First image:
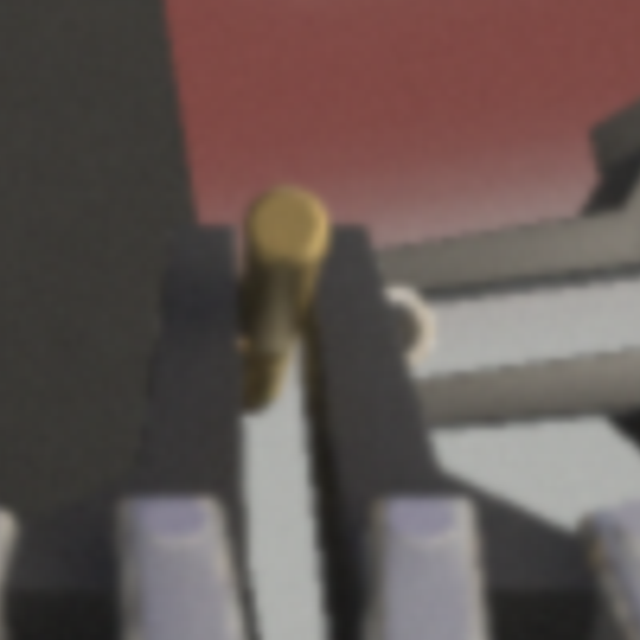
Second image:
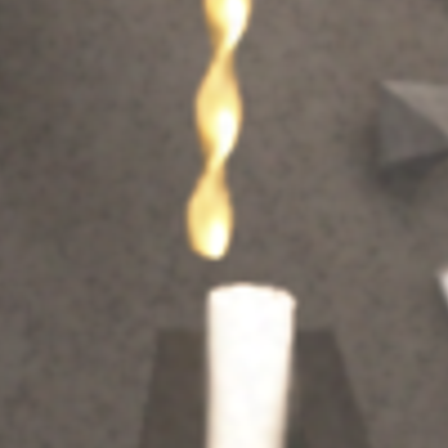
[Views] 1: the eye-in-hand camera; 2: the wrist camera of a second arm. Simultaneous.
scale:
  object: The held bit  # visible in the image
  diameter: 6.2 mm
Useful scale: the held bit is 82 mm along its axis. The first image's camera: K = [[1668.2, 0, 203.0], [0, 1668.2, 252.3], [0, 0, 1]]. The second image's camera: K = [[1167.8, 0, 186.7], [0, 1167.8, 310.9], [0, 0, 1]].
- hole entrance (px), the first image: (391, 329)
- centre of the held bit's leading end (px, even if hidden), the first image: (254, 394)
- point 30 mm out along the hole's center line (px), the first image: (426, 286)
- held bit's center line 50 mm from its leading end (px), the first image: (269, 311)
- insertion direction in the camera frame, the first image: [-0.02, 0.20, 0.98]
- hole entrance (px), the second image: (251, 295)
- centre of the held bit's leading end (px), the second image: (206, 251)
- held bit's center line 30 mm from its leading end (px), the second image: (223, 40)
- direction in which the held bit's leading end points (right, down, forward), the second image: [-0.08, 0.98, 0.20]
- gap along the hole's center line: 3 mm
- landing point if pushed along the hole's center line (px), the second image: (205, 268)
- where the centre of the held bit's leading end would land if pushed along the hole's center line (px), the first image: (253, 397)
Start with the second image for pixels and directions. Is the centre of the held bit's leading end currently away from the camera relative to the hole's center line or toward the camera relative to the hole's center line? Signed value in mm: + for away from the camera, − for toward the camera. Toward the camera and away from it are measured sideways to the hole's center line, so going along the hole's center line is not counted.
18
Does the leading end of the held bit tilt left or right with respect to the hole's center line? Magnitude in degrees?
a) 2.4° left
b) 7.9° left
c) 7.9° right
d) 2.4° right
a
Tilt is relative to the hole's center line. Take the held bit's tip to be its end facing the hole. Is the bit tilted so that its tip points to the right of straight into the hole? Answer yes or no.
no
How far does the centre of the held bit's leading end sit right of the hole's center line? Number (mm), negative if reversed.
-6
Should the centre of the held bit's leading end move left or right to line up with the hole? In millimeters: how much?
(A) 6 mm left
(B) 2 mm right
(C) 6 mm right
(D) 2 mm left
C
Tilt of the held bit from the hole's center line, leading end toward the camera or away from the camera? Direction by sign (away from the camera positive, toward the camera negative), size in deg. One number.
-0.7
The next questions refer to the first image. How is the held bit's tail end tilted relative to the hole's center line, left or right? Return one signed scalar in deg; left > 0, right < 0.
1.0
